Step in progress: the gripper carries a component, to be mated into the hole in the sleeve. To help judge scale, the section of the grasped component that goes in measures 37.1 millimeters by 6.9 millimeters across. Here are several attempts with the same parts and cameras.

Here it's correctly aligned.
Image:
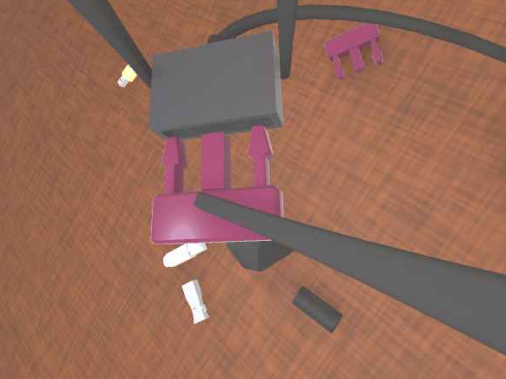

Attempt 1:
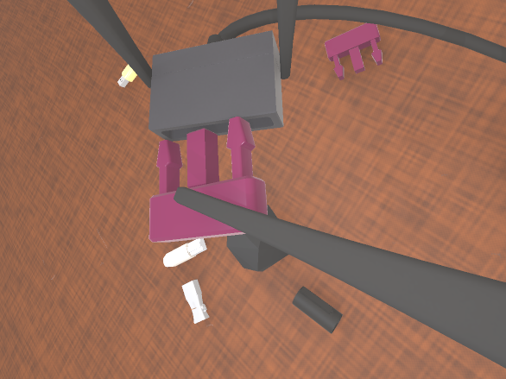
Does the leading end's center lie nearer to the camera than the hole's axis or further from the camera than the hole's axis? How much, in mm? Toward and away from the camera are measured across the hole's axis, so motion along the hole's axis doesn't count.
1.9 mm further

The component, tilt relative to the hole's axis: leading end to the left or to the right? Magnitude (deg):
2.2° left

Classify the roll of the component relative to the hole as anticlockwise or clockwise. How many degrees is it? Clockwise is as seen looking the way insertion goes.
15.1° anticlockwise

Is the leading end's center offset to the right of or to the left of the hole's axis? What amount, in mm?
4.7 mm left

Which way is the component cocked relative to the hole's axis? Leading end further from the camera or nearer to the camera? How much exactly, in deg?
0.8° further

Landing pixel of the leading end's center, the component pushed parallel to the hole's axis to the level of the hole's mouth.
(202,130)

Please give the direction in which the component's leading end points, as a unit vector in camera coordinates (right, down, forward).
[-0.07, -0.96, 0.26]

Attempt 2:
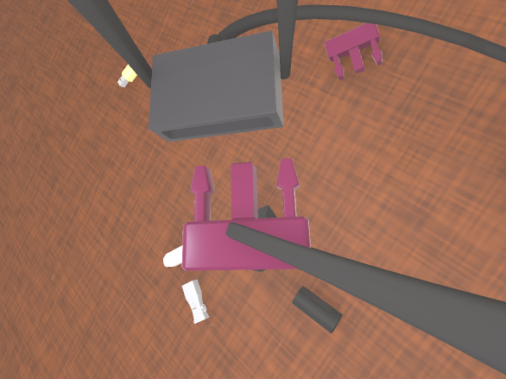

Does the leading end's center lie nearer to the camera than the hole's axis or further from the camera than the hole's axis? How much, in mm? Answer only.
6.2 mm further

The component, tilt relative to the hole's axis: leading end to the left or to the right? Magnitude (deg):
0.0°

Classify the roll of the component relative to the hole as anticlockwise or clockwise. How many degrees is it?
3.6° clockwise

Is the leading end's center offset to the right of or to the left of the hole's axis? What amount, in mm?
9.1 mm right

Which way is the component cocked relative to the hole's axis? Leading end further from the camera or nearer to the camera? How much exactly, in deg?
0.0°

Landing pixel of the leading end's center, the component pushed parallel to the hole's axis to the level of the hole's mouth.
(243,135)

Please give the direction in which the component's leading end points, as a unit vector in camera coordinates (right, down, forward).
[-0.03, -0.97, 0.25]

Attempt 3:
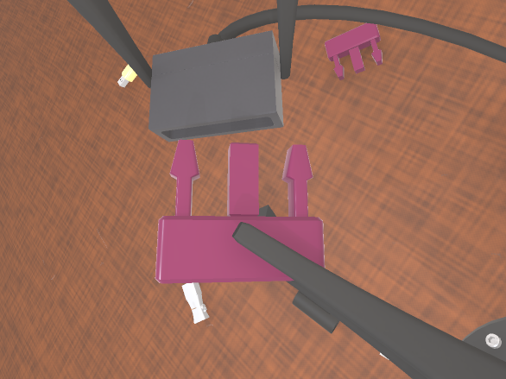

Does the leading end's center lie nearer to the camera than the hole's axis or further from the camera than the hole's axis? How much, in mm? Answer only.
17.7 mm nearer

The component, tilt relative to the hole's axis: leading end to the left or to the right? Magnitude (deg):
1.4° right

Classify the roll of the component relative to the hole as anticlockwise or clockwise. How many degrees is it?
23.8° clockwise

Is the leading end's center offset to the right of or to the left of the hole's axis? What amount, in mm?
7.8 mm right

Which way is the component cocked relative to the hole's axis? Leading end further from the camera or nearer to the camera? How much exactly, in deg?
3.7° nearer

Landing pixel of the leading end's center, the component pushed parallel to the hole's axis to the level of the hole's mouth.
(241,104)

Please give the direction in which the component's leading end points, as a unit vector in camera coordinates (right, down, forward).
[0.00, -0.98, 0.19]

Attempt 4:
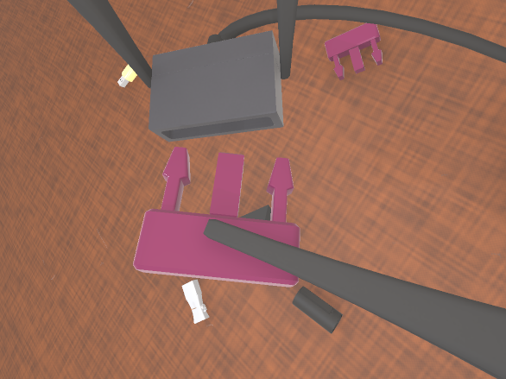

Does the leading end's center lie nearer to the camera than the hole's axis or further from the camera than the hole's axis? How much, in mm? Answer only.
8.2 mm nearer

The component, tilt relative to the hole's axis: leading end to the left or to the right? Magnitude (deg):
7.6° right

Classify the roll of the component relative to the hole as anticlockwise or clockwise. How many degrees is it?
17.9° clockwise

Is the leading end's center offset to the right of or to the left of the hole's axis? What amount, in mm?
4.8 mm right

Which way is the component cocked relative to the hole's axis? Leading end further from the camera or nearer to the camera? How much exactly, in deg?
8.9° further

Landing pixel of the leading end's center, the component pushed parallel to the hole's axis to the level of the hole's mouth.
(231,118)

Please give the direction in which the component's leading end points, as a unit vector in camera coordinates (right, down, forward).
[0.09, -0.91, 0.40]

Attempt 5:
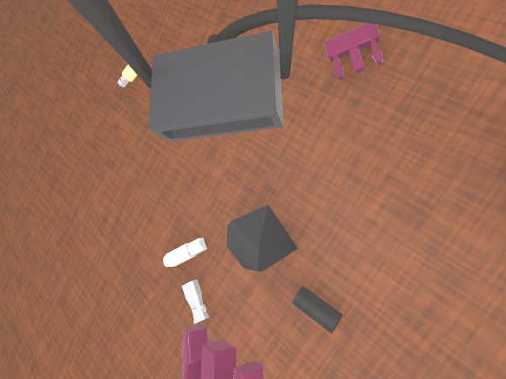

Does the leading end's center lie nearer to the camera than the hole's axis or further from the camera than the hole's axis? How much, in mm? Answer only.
2.1 mm further

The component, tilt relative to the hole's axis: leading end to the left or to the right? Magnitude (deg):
2.3° right

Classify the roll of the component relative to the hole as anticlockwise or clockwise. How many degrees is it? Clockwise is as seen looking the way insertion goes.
38.6° anticlockwise

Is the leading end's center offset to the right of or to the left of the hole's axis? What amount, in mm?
0.8 mm right

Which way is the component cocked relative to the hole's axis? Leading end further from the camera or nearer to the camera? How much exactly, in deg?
7.9° nearer

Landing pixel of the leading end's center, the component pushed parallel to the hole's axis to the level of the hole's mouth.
(218,131)

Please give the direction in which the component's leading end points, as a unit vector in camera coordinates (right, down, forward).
[0.03, -0.99, 0.12]

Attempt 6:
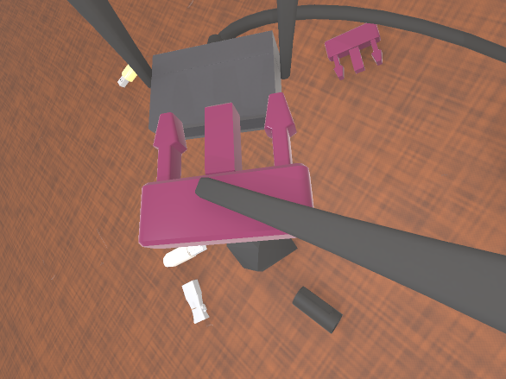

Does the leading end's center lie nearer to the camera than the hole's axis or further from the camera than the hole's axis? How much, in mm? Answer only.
20.9 mm nearer

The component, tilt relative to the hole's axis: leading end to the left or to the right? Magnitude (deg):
0.9° left

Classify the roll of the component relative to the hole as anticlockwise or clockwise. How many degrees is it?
1.7° clockwise

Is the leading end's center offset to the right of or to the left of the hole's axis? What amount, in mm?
1.8 mm right

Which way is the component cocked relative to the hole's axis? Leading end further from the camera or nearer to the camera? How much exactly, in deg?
4.6° further

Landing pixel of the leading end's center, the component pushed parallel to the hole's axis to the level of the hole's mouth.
(222,99)

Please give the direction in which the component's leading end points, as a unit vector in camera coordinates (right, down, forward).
[-0.05, -0.95, 0.32]

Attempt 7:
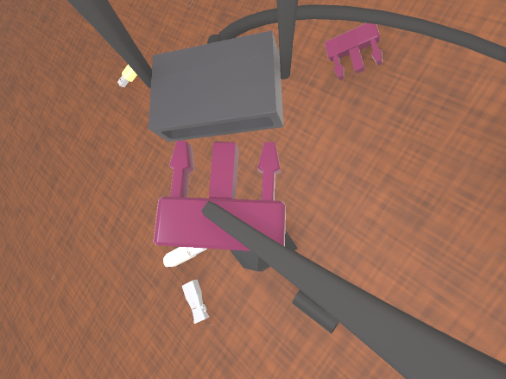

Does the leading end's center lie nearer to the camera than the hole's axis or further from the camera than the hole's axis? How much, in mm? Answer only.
3.0 mm further

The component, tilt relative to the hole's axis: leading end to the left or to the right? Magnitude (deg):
4.5° right

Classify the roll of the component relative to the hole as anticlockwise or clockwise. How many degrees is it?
8.0° clockwise

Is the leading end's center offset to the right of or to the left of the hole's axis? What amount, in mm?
3.4 mm right

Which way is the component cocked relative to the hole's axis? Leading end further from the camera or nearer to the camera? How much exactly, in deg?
2.3° nearer

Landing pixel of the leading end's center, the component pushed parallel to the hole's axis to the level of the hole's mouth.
(226,132)

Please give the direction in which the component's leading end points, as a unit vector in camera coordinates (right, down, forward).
[0.05, -0.98, 0.22]
